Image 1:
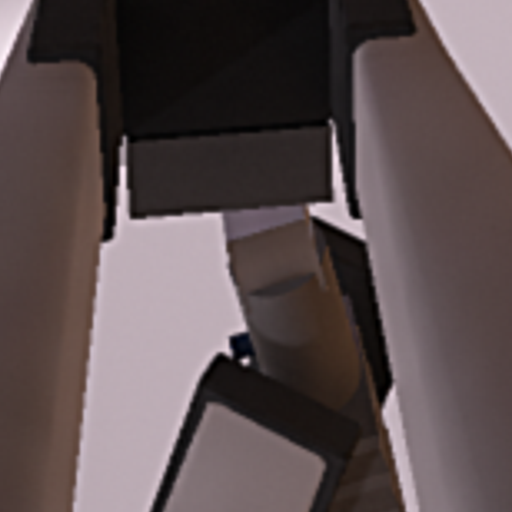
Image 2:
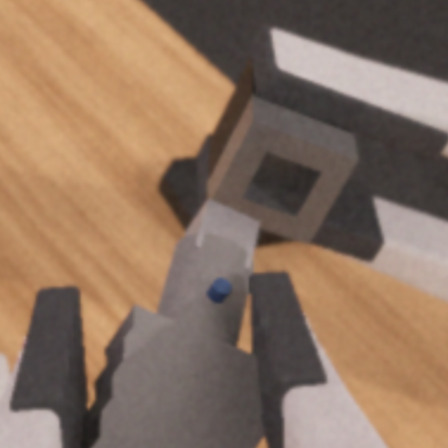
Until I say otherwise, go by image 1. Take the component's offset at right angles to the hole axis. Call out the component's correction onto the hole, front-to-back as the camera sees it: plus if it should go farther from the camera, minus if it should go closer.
-9.3 mm

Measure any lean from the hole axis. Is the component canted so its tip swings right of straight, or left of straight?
Left

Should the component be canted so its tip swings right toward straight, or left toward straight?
Right

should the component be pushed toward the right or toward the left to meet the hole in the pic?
toward the left

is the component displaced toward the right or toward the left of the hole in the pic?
toward the right

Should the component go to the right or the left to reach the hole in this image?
The left

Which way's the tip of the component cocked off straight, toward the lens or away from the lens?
Toward
